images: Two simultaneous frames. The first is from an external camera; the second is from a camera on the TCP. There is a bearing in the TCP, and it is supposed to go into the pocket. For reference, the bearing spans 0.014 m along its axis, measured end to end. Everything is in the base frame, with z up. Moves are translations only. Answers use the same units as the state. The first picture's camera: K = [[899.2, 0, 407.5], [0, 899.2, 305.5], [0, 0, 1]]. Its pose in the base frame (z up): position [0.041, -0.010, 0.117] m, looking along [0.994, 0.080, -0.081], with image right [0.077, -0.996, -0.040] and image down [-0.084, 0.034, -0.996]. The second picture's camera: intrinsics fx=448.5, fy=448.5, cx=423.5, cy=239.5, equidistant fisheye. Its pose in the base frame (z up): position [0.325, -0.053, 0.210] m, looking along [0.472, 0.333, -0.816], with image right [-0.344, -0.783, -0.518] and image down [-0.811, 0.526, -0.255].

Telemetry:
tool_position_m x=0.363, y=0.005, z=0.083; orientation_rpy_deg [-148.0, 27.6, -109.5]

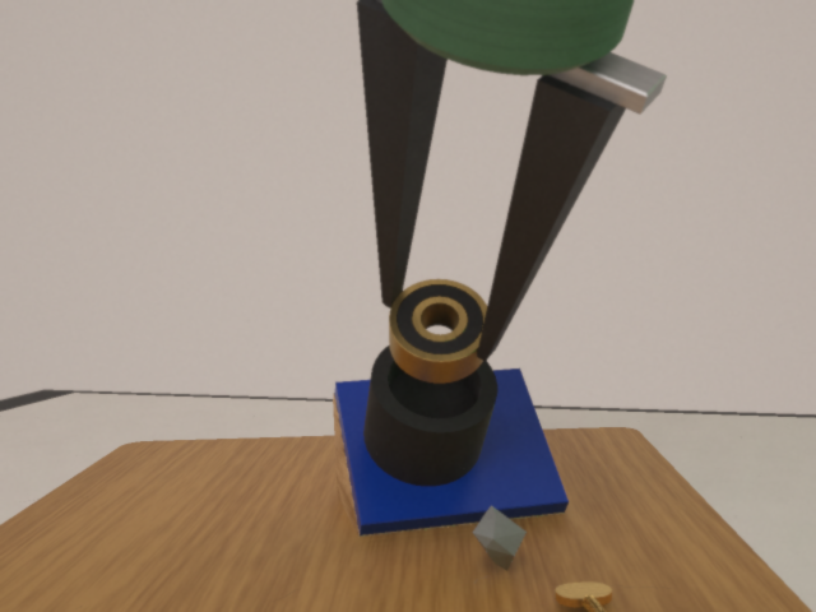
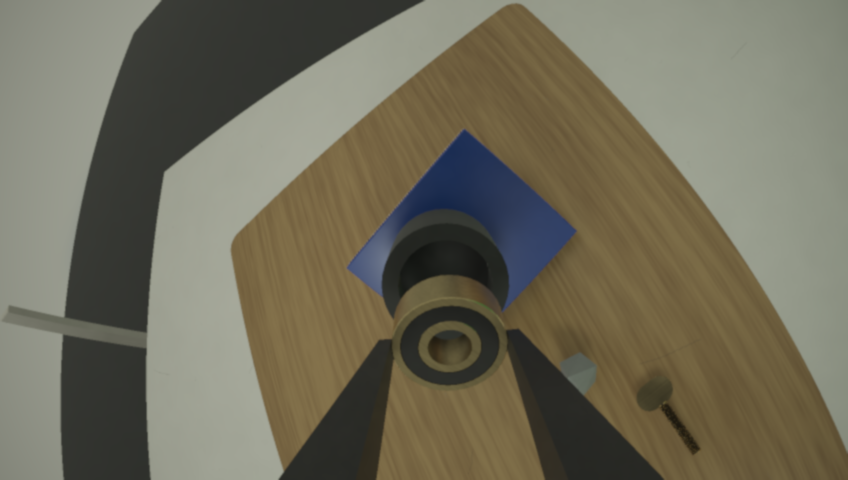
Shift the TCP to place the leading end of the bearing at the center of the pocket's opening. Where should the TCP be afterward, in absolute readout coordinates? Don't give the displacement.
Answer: x=0.383, y=0.008, z=0.065
